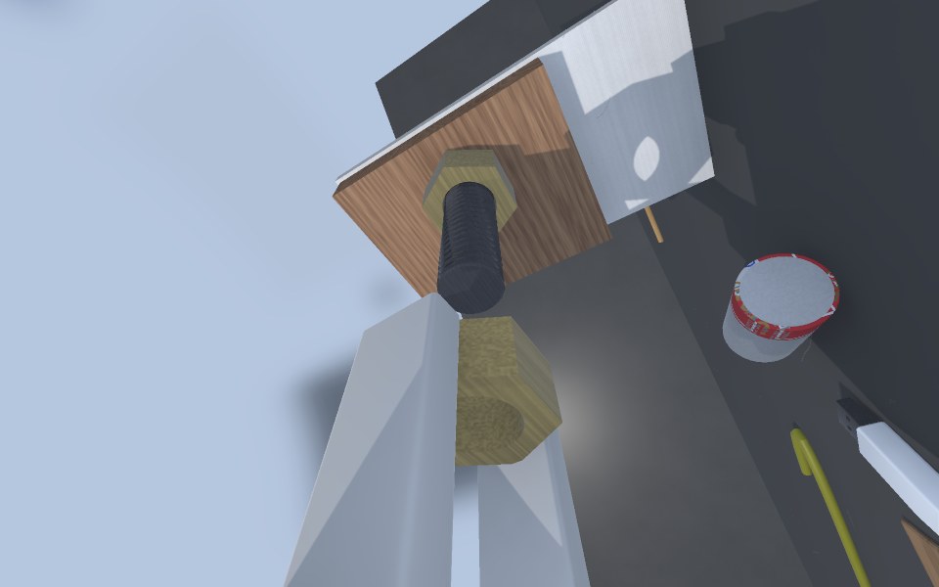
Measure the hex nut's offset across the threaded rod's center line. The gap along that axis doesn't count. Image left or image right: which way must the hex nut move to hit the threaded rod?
Image left

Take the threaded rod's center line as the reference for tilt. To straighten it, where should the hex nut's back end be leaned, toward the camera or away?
It should be leaned away from the camera.

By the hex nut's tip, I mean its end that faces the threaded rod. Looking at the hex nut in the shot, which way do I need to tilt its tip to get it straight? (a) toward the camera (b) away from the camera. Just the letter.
a

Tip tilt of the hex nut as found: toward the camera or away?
As found, the tip is tilted 3° away from the camera.

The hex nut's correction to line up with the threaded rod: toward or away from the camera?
Toward
